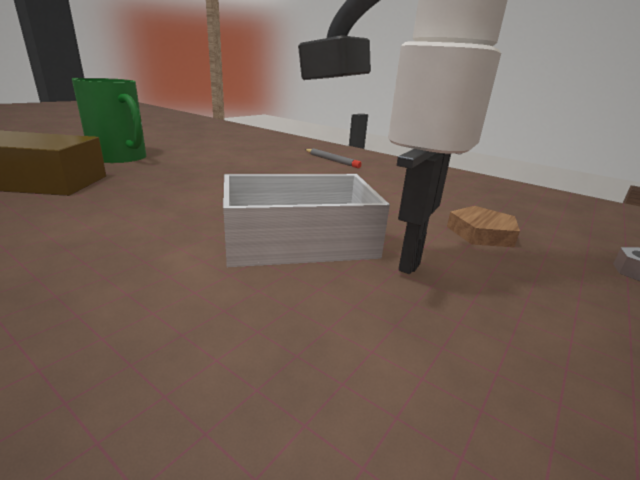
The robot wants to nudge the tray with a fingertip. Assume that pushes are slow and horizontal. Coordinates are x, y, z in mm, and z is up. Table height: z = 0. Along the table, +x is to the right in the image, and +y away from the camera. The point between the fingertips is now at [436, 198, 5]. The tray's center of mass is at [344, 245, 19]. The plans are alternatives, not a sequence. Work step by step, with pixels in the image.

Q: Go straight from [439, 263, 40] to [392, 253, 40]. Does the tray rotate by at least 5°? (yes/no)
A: Center of mass: [299, 221]
Path: [403, 198] to [353, 198]
Looking along the push, its line passes 3 mm left of the center of mass.
That leaves almost no lever to turn it.
Answer: no

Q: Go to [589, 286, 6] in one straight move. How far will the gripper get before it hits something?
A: Path of the gripper's tip: [409, 265] to [537, 230]
Height above the table: 5 mm to 6 mm
After 87 mm, a finger hits the pentagonal wooden block at [481, 228].
Answer: About 87 mm
